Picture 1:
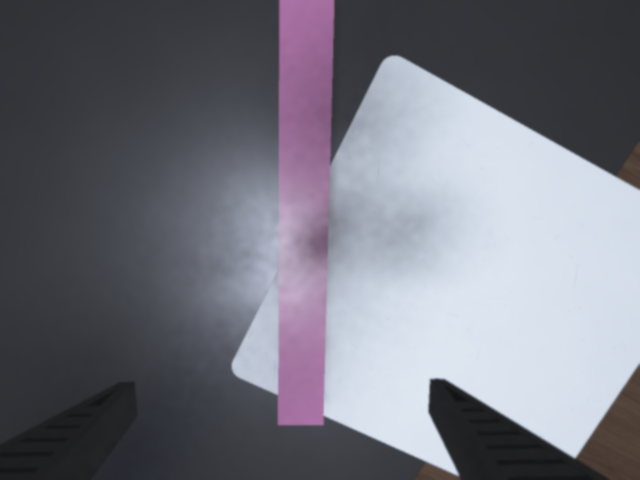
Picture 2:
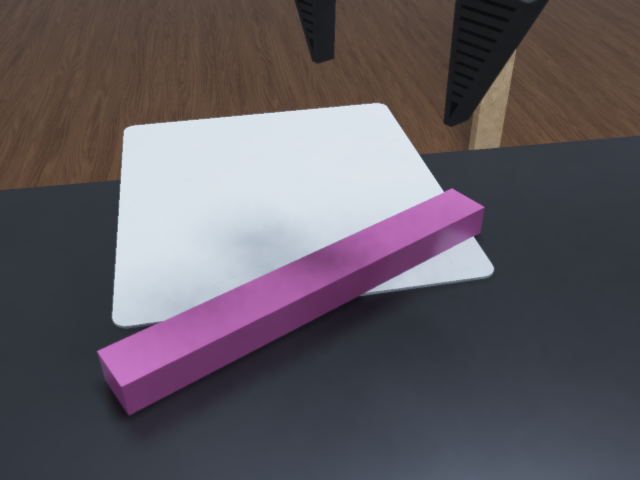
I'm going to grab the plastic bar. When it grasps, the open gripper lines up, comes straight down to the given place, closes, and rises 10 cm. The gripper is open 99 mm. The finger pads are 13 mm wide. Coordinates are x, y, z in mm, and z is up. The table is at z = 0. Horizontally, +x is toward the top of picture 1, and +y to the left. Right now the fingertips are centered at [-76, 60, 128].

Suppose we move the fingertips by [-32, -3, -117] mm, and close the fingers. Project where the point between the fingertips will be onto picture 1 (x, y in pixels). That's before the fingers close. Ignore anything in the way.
[302, 337]

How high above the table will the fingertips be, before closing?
11 mm

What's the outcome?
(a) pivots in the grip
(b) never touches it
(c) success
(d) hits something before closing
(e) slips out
c
